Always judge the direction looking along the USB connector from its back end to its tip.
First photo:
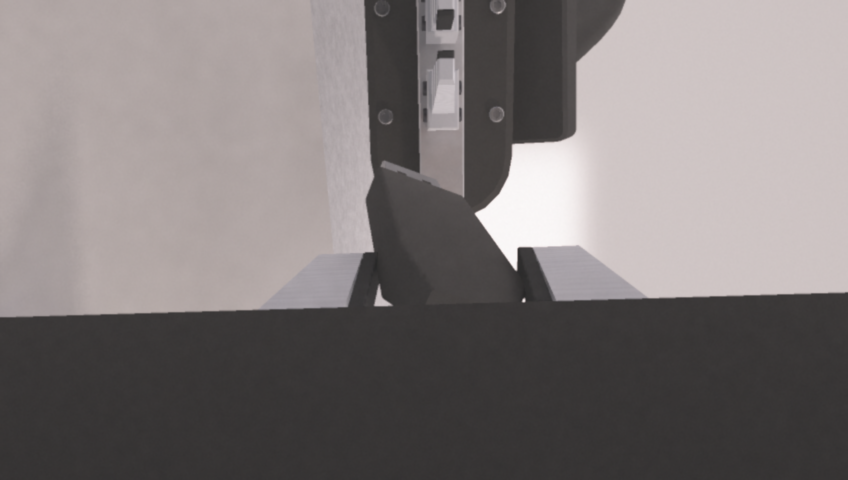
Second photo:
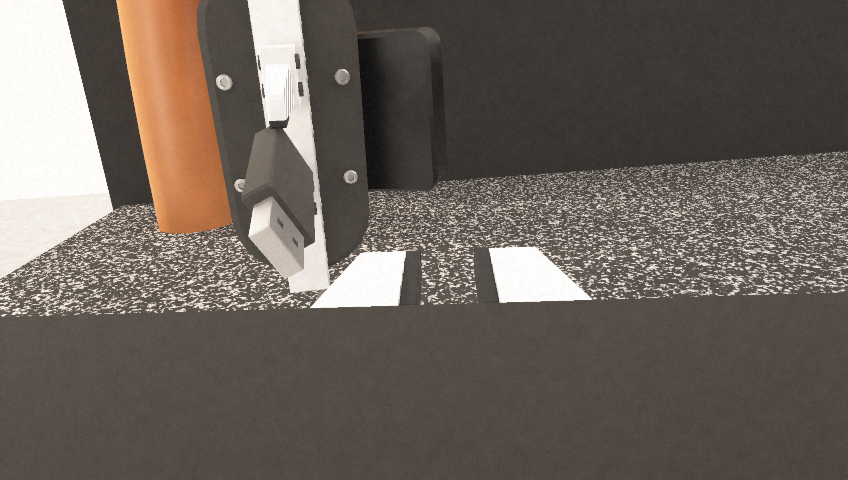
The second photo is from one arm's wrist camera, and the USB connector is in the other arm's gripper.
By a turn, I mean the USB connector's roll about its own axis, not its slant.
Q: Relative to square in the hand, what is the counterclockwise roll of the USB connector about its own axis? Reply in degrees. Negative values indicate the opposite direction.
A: -26
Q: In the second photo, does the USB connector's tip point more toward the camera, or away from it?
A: toward
